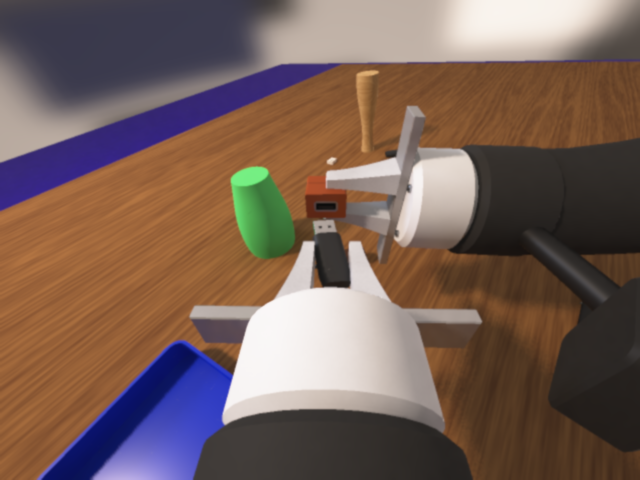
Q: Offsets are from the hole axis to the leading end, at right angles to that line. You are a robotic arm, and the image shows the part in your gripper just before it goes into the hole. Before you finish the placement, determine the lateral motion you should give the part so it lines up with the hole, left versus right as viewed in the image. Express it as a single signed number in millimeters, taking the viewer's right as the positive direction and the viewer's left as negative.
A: +1.4 mm

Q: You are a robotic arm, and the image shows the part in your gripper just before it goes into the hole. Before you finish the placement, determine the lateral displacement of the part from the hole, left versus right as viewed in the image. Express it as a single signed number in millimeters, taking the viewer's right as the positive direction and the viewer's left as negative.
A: -1.4 mm

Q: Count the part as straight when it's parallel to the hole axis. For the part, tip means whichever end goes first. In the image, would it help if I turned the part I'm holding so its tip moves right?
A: Yes

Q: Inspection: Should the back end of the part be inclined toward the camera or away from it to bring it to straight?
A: The back end should be inclined 5° toward the camera.

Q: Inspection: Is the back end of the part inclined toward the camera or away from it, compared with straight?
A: The back end is inclined 5° away from the camera.

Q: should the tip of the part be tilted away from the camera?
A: yes
